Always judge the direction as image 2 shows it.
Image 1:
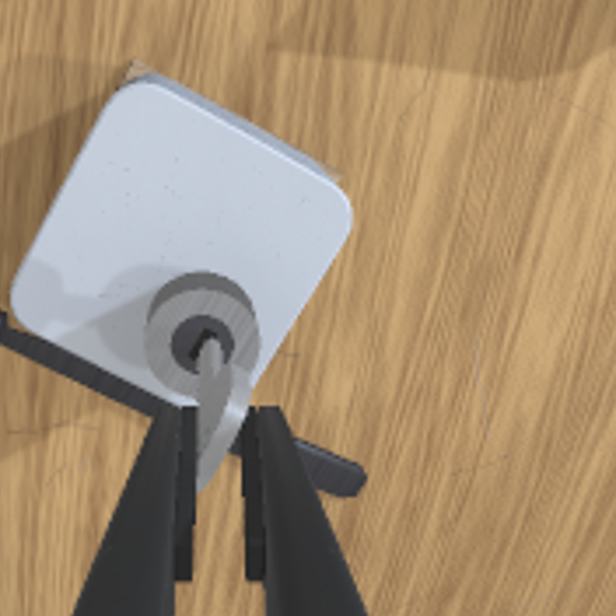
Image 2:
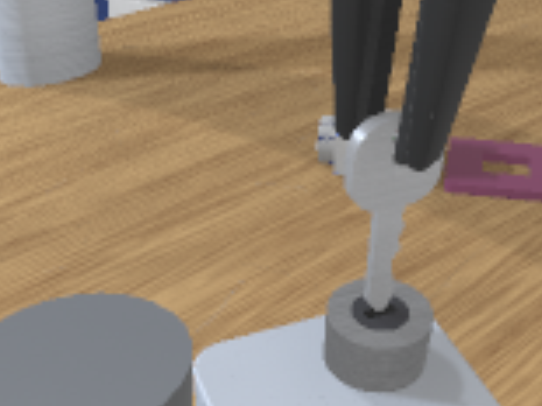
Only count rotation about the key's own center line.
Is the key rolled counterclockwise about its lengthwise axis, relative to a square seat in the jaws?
No
